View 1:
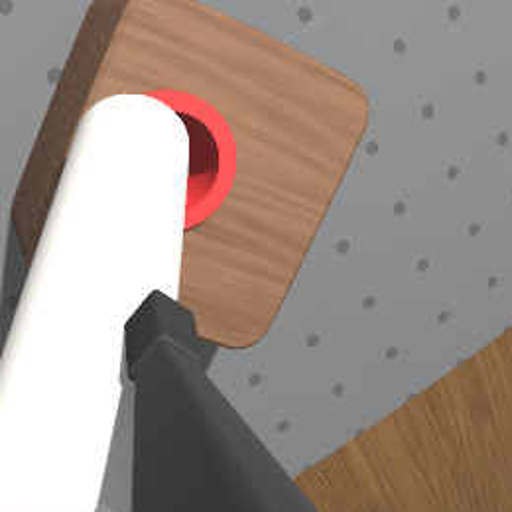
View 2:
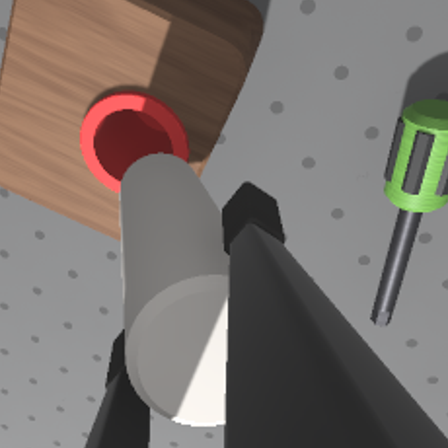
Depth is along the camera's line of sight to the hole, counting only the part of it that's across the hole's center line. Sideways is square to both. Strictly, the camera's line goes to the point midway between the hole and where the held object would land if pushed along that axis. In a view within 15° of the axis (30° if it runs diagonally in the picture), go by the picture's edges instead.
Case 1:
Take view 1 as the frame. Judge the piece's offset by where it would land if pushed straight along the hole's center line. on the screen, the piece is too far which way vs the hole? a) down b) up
b
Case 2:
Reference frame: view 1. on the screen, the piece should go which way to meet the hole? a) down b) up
a
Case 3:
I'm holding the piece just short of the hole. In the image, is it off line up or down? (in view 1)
up
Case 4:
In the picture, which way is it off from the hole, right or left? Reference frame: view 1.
left
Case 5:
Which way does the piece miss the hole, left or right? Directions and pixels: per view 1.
left
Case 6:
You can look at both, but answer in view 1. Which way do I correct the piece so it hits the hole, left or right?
right
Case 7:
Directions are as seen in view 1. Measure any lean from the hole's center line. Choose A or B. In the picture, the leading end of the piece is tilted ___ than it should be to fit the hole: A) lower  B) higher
B
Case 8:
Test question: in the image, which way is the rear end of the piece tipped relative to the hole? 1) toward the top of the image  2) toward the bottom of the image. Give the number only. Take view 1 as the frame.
2
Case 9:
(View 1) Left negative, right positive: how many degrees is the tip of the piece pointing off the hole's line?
18°
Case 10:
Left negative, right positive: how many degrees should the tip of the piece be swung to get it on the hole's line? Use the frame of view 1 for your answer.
-18°
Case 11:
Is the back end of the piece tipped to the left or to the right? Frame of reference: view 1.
left
